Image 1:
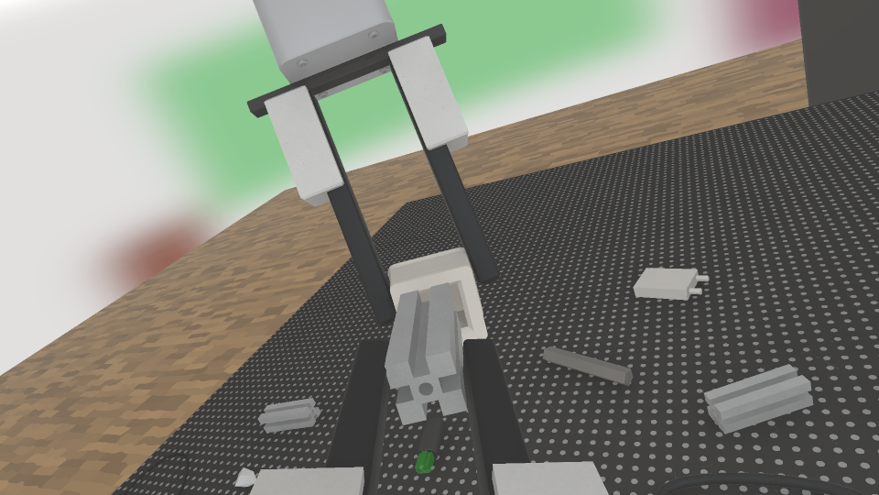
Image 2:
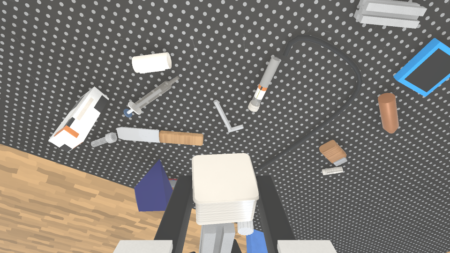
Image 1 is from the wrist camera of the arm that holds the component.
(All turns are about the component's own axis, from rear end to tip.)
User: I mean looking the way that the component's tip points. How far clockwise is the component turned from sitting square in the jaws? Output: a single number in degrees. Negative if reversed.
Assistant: -15

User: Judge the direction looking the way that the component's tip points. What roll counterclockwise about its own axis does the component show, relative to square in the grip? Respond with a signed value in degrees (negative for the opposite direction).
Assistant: +15

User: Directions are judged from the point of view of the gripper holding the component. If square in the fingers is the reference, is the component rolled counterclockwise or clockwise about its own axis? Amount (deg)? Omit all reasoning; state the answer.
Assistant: counterclockwise, 15°

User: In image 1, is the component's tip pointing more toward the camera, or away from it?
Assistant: away

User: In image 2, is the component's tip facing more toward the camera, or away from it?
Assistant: toward
